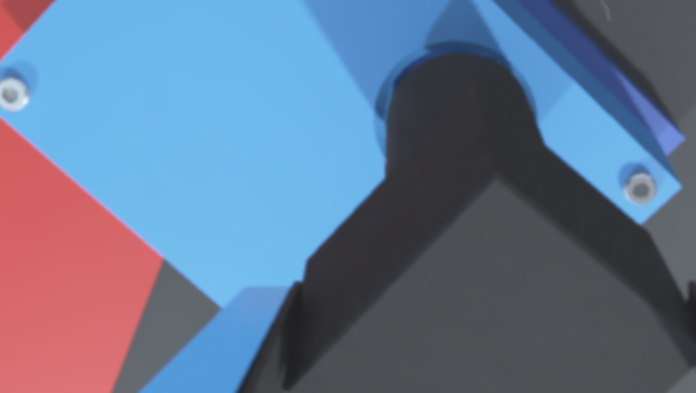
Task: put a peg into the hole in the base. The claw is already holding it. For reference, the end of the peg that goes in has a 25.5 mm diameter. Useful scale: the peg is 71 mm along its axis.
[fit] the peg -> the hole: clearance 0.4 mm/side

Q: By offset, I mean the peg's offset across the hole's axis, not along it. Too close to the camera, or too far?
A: Too close.
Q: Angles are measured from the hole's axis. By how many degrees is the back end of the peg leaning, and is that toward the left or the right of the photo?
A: 6°, toward the right.
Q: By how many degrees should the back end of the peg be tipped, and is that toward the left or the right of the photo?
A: 6°, toward the left.
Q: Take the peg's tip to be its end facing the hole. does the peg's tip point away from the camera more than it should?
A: no
